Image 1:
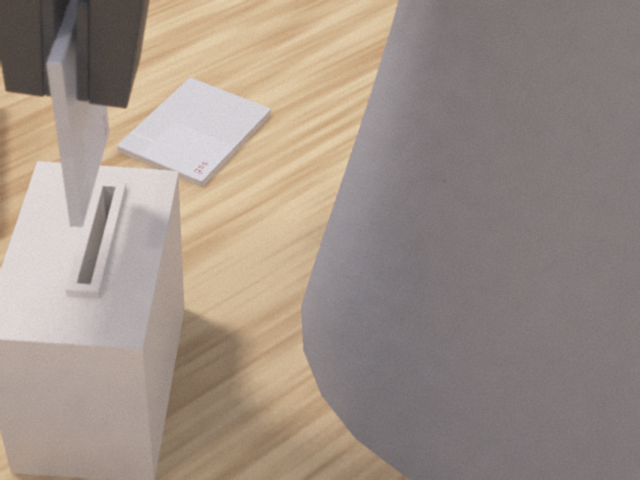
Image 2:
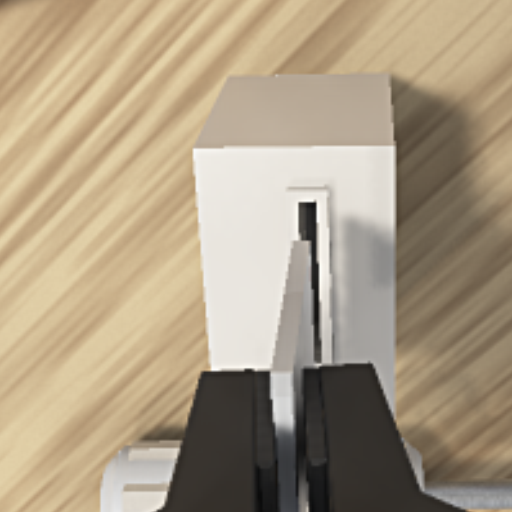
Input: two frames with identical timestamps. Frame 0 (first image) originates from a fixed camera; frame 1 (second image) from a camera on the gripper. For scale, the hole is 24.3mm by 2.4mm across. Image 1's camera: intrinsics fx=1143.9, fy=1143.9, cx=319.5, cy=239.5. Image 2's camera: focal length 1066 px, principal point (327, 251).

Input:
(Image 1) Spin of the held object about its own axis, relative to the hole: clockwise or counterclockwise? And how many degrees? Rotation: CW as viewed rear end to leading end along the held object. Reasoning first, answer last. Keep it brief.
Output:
Across its leading end, its midline runs from (84, 177) to (97, 178)
Matched to the hole, that would run from (84, 177) to (97, 178)
So it's rolled about 0°
So: 0°
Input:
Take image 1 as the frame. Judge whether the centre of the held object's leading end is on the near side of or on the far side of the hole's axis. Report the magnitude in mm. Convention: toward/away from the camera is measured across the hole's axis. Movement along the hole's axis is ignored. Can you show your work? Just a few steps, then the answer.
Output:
Image 1: leading end at (90, 177), hole at (96, 232)
Image 2: leading end at (305, 327), hole at (310, 285)
Let g be the gap along the axis, d the offset away from image 1's camera, and s the offset to the right in image 1
s ≈ 0.0 mm
In image 1 it looks 9.2 mm out along the axis: 0.72 g + 0.7 d = 9.2
In image 2 it looks 5.4 mm out along the axis: 0.43 g - 0.83 d - 0.35 s = 5.4
Solving: g = 12.7 mm, d = 0.1 mm
So: 0.1 mm to the far side
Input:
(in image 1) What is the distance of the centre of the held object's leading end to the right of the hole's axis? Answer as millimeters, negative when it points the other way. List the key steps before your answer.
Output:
Leading end at (90, 177), hole at (96, 232)
Gap along the axis ≈ 12.7 mm
Pushed straight in, it lands at (97, 232)
Its miss has a component of 0.2 px right
Scale that way ≈ 5.87 px/mm
Offset = 0.2 / 5.87 = 0.0 mm
So: 0.0
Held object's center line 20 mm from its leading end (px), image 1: (79, 80)
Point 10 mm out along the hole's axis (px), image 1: (91, 190)
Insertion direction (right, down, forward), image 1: [-0.05, 0.71, 0.70]
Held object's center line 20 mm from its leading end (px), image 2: (294, 413)
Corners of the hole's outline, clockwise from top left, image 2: (297, 201), (316, 201), (321, 362), (304, 363)
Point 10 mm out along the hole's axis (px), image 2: (306, 318)
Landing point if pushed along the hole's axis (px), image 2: (310, 284)
